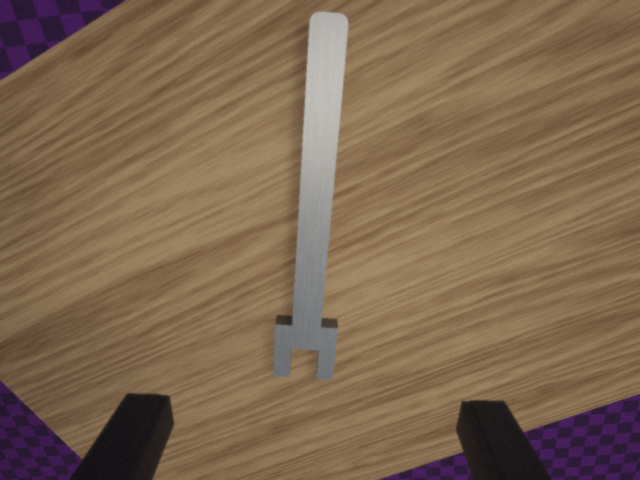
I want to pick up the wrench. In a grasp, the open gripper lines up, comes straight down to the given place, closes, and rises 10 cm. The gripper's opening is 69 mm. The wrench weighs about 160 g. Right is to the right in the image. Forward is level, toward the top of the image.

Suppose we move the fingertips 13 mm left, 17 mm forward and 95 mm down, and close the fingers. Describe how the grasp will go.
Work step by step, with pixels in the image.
Open fingertips: (207, 208) and (368, 211)
Their height above the table: 4 mm
Way in: clear.
The fingers overlap it by 4 mm from their tips.
Width at the pads: 13 mm
Once gripped, the pads press on it head-on.
Weight: about 160 g
Center of mass: (312, 241), 14 mm horizontally from the middle of where it's gripped
The pads can hold that.
Answer: It's held firmly, and lifts cleanly.

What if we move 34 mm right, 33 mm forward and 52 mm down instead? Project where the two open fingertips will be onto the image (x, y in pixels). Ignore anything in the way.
(315, 208) and (529, 212)

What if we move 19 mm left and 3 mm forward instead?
(92, 400) and (380, 406)

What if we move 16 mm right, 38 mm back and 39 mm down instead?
(267, 405) and (458, 408)
